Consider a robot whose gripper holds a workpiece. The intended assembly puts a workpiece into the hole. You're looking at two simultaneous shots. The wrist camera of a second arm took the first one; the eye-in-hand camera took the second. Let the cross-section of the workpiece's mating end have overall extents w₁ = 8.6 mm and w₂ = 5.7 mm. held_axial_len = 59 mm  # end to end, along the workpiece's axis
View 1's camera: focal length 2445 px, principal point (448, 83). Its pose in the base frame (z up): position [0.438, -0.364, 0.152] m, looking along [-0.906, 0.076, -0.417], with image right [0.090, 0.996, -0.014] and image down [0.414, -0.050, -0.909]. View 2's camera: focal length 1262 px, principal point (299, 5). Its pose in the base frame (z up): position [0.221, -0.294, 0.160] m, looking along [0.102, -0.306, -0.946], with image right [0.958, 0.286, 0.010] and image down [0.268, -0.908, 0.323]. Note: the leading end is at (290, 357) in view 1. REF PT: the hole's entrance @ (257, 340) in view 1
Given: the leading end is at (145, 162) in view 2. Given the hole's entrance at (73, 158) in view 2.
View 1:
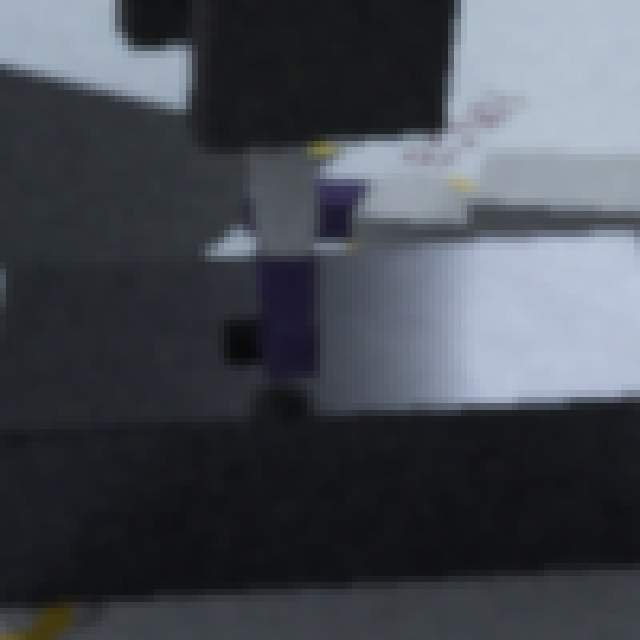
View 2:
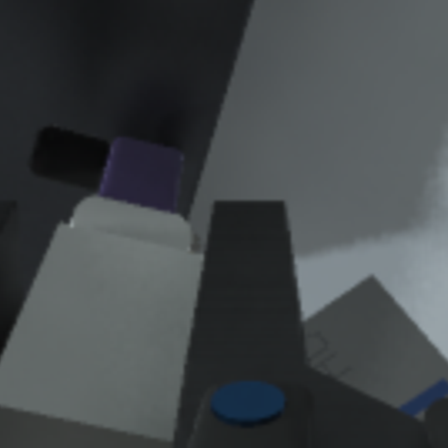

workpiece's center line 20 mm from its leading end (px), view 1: (281, 182)
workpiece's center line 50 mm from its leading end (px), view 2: (88, 434)
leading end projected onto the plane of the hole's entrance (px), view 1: (291, 380)
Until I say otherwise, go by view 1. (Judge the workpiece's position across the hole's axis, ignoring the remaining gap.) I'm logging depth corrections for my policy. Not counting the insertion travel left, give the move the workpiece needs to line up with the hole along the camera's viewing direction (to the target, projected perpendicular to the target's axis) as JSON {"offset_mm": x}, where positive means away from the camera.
{"offset_mm": 8.4}
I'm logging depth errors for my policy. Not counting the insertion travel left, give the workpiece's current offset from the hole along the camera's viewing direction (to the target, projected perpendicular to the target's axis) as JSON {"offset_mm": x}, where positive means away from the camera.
{"offset_mm": -8.4}
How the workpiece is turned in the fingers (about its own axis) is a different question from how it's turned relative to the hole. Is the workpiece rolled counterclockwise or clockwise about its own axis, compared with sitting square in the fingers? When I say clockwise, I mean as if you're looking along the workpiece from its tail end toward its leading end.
clockwise
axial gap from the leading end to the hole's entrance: 2.7 mm
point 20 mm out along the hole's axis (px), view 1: (247, 169)
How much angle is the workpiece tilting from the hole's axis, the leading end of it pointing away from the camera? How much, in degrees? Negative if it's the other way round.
+1
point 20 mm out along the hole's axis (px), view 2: (43, 241)
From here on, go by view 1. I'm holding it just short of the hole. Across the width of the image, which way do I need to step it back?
To the left.
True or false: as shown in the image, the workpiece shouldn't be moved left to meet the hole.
False
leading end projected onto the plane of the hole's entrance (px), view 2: (147, 153)
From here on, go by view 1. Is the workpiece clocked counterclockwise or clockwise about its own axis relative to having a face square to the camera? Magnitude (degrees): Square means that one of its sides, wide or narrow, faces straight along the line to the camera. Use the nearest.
Can't tell exactly from this view: somewhere between 5° clockwise and 30° counterclockwise. A closer look or another angle would help.
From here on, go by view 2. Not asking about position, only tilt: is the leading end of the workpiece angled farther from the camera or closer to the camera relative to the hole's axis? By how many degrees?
0°
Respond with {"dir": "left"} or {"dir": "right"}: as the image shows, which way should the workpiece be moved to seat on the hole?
{"dir": "left"}
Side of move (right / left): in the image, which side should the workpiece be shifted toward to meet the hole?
Left
